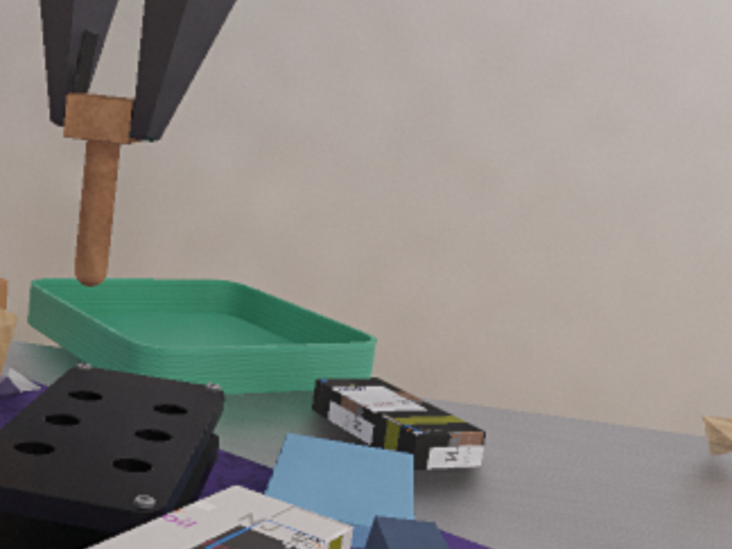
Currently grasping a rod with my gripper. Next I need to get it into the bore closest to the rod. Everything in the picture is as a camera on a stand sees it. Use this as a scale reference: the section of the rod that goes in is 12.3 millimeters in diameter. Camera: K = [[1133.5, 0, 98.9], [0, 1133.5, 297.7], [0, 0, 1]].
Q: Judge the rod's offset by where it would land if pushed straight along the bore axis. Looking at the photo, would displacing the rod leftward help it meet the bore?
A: No
